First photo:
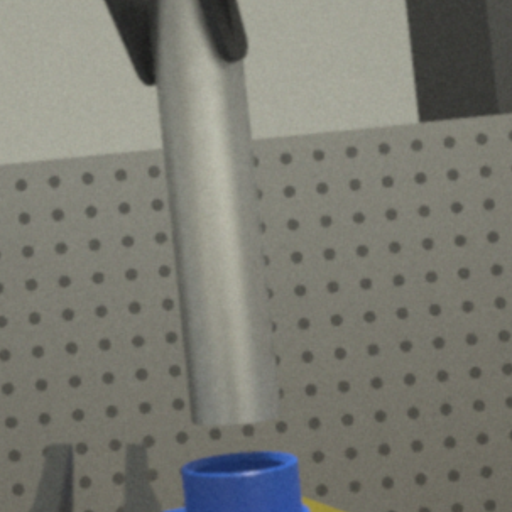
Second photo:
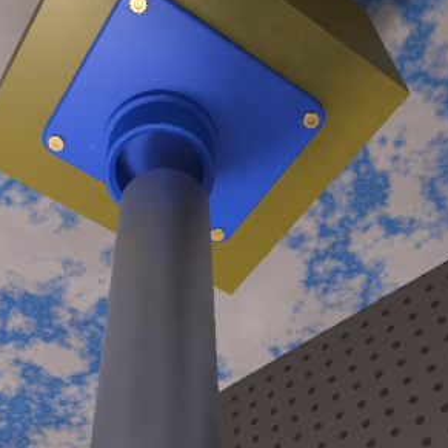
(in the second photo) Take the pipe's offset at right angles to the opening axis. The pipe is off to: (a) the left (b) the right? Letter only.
b
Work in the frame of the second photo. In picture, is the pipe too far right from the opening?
Yes
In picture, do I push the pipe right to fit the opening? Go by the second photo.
No
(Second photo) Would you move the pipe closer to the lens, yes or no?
Yes
